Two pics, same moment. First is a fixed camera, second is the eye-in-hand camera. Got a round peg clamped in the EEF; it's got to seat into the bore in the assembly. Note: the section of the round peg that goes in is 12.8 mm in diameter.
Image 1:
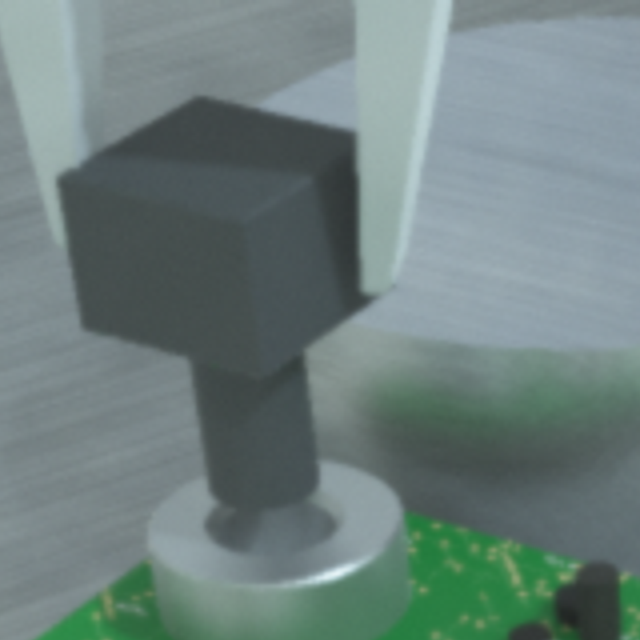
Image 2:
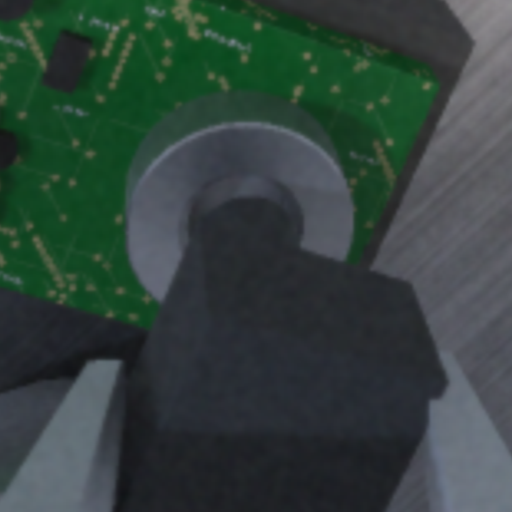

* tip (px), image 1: (264, 483)
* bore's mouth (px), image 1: (275, 519)
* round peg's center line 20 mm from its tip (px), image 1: (242, 324)
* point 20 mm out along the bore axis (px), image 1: (254, 364)
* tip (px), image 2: (247, 242)
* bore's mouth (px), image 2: (241, 229)
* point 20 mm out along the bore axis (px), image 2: (254, 317)
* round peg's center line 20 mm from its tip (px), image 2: (261, 336)
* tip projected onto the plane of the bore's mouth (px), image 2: (243, 220)
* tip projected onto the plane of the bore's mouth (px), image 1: (270, 524)
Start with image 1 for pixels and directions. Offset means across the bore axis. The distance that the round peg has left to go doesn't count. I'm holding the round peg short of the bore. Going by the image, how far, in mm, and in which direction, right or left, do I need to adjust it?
1 mm, right
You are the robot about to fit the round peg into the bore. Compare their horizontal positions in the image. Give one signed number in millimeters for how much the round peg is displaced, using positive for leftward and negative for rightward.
+1 mm
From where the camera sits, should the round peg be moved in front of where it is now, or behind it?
behind
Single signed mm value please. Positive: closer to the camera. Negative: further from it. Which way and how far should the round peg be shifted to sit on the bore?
-1
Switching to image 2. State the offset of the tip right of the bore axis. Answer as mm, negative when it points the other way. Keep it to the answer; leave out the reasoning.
0
